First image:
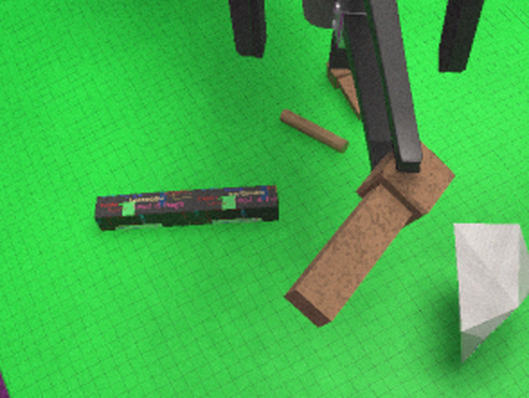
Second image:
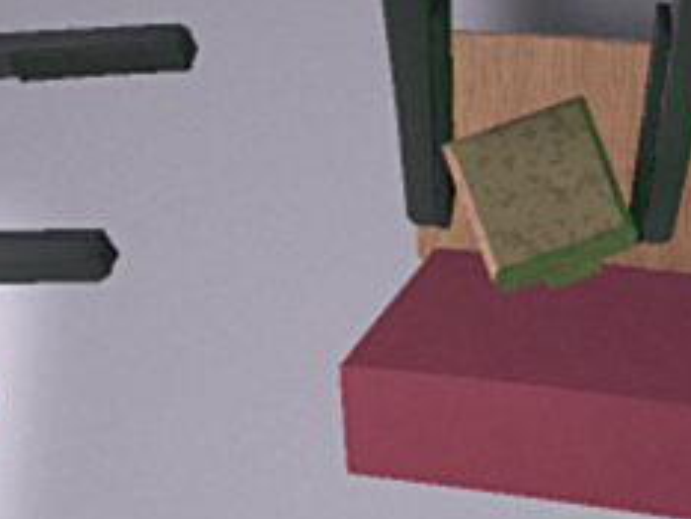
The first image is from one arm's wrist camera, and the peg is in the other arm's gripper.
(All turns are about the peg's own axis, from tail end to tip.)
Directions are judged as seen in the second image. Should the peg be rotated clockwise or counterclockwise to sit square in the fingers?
clockwise

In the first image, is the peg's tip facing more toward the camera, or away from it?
toward

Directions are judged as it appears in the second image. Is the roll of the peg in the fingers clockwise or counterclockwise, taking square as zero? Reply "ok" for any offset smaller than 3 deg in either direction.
counterclockwise

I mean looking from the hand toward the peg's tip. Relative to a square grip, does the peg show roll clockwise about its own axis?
no

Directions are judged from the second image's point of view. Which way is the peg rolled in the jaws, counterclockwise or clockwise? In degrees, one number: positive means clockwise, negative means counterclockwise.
-24
